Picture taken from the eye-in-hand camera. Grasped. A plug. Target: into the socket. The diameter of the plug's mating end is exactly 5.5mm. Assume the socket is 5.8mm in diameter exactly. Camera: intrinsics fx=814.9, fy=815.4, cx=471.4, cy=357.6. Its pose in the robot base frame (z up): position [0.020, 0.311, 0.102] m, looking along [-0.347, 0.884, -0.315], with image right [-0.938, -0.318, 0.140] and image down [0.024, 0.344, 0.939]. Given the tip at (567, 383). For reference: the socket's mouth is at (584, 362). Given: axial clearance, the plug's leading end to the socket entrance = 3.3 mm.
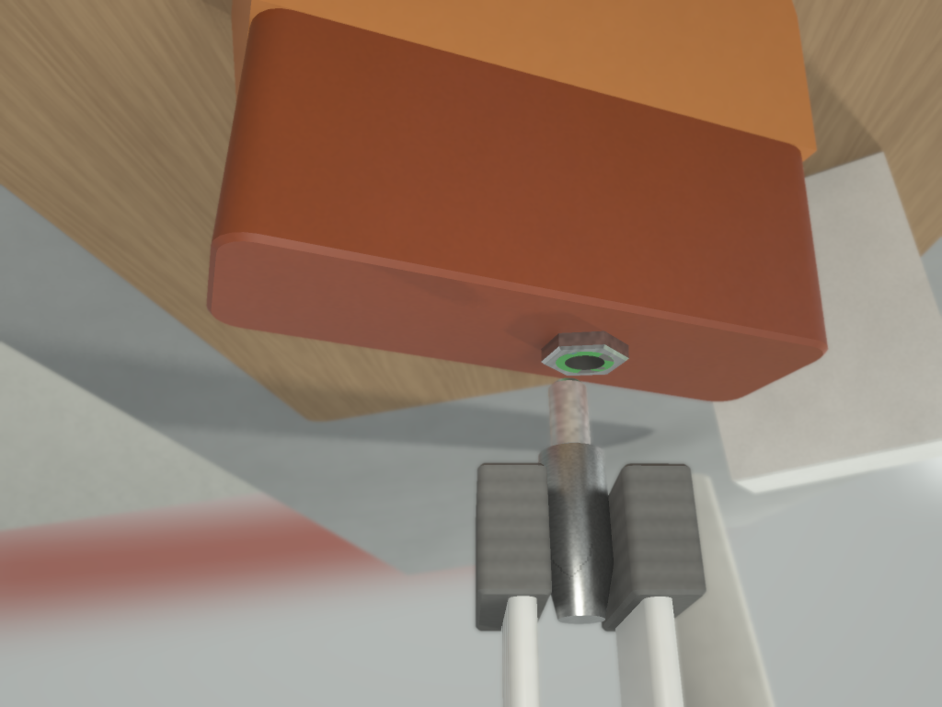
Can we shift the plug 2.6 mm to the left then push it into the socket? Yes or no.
No. That move goes the wrong way. Tilt the plug's rear end 3 degrees to the left and 6 degrees away from the viewer, pivoting on its tip. Shift the plug 2.6 mm to the right. Then slide it straight in.
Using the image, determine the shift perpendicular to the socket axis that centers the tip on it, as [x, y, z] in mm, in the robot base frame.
[-2.3, -1.0, 0.4]
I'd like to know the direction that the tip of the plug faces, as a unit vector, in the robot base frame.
[-0.19, 0.12, -0.98]
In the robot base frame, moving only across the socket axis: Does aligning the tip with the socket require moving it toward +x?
No
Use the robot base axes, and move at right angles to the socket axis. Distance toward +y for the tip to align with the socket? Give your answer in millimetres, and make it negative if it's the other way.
-1.0
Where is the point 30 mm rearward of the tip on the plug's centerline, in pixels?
(579, 596)
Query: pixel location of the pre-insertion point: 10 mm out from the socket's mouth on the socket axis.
(585, 428)
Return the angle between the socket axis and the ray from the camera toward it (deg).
68 degrees
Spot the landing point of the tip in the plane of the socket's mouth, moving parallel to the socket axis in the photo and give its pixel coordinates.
(566, 362)
